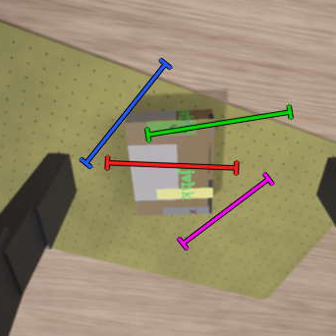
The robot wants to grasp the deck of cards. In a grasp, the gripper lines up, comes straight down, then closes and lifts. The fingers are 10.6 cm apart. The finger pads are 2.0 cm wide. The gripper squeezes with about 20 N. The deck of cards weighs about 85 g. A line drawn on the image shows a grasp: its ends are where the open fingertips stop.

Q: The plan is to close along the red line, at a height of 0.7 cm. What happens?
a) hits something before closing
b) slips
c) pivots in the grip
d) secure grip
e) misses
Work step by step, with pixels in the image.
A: Open fingertips: (107, 162) and (236, 168)
Way in: clear.
The fingers overlap it by 1.1 cm from their tips.
Width at the pads: 6.5 cm
Once gripped, the pads press on it about 5° from head-on.
Weight: about 85 g
Center of mass: (172, 165), 0.1 cm horizontally from the middle of where it's gripped
The pads can hold that.
Answer: d
